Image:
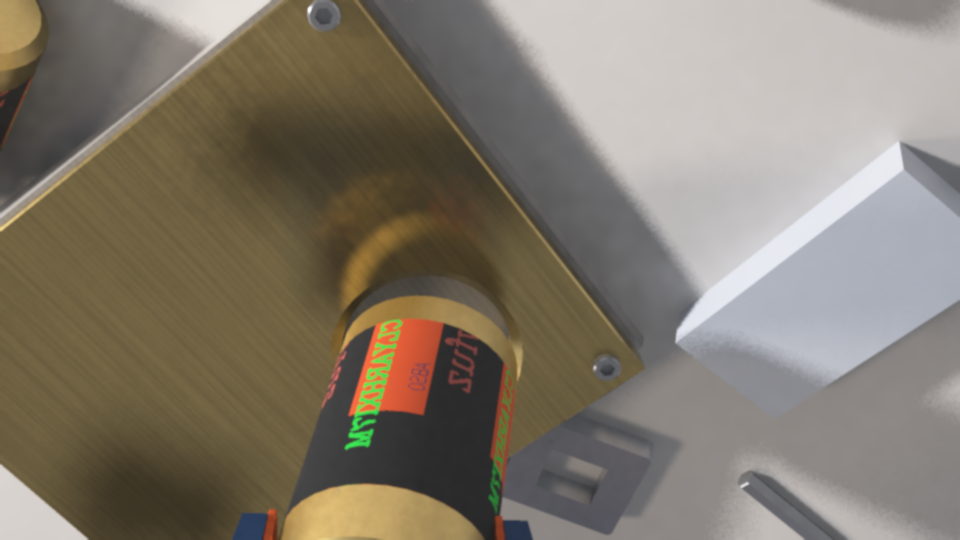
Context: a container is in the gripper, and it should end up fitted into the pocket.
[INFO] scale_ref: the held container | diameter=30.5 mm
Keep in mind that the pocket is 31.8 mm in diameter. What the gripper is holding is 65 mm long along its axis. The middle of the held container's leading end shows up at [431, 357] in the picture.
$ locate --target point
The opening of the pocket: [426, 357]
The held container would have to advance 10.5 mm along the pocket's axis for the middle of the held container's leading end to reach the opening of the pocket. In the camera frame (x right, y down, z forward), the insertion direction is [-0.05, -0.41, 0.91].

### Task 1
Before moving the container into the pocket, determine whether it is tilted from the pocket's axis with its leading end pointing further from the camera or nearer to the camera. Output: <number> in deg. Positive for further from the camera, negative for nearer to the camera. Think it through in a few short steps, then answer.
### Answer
If it were straight, the container would be seen about 29° from end-on
It's seen about 43° from end-on
Its back end leans 43 - 29 = 14° further from the camera, so its leading end points nearer to the camera
Final answer: -14
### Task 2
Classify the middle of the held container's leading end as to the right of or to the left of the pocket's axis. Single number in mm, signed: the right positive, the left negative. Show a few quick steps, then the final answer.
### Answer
Leading end at [431, 357], pocket at [426, 357]
Gap along the axis ≈ 10.5 mm
Pushed straight in, it lands at [430, 329]
Its miss has a component of 4.6 px to the right
Scale that way ≈ 5.42 px/mm
Offset = 4.6 / 5.42 = 0.8 mm
Final answer: 0.8
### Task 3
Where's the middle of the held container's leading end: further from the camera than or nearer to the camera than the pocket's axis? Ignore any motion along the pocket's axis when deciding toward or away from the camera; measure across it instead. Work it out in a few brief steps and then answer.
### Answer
Leading end at [431, 357], pocket at [426, 357]
Gap along the axis ≈ 10.5 mm
Pushed straight in, it lands at [430, 329]
Its miss has a component of 28.5 px nearer to the camera
Scale that way ≈ 4.78 px/mm
Offset = 28.5 / 4.78 = 6.0 mm
Final answer: Nearer
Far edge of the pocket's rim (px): [427, 429]
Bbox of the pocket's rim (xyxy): [340, 280, 511, 429]
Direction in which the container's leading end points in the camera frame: [0.12, -0.60, 0.79]
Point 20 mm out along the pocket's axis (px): [427, 415]
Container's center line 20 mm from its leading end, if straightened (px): [432, 419]
